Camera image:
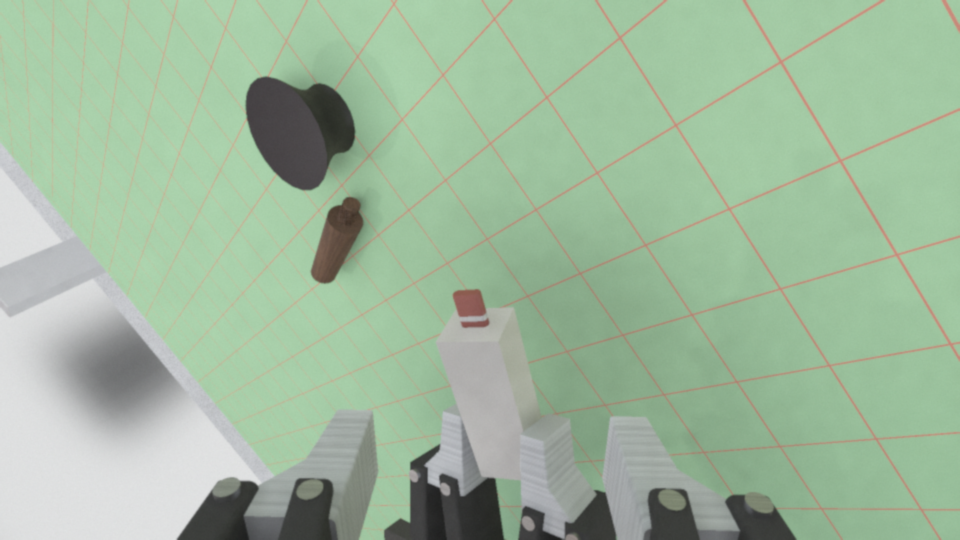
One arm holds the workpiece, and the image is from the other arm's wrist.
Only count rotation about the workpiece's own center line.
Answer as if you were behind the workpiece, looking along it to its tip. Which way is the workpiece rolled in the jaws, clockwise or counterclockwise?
clockwise
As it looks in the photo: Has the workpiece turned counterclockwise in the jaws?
yes
